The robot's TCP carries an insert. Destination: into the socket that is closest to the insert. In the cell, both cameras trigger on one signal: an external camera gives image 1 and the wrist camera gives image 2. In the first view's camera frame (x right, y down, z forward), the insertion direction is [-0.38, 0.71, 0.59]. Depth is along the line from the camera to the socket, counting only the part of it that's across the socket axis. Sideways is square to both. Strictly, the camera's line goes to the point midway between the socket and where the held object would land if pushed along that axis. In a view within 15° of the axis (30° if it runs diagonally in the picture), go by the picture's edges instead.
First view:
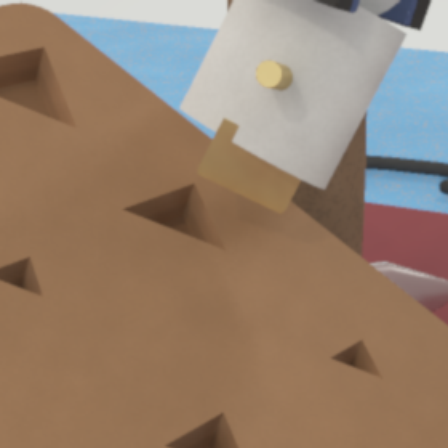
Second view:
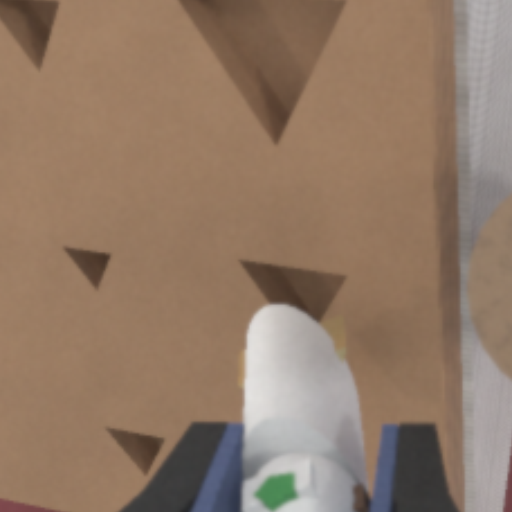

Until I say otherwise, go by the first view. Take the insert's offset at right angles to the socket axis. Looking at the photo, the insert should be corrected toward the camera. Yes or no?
Yes

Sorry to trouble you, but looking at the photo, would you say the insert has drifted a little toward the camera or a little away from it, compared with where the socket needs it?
away

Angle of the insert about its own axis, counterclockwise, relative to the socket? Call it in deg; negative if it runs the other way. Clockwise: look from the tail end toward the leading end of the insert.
17

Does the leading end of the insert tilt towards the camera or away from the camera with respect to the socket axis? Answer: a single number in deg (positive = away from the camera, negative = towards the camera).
-24

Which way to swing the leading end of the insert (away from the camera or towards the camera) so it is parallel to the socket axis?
away

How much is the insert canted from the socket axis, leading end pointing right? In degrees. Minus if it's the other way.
-7

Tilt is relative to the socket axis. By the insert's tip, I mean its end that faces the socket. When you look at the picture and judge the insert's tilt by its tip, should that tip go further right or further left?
The tip should go further right.
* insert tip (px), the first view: (232, 186)
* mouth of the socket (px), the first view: (181, 213)
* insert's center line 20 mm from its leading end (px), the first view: (285, 84)
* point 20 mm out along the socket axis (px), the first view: (214, 121)
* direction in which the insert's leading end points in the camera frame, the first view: [-0.48, 0.85, 0.20]
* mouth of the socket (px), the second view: (295, 295)
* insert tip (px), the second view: (303, 356)
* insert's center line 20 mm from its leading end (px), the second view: (306, 427)
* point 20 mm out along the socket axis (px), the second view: (245, 368)
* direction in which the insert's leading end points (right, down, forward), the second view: [-0.12, -0.54, 0.83]
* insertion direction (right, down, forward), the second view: [0.29, -0.62, 0.73]
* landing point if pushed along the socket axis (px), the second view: (323, 326)
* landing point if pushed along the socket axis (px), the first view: (218, 225)
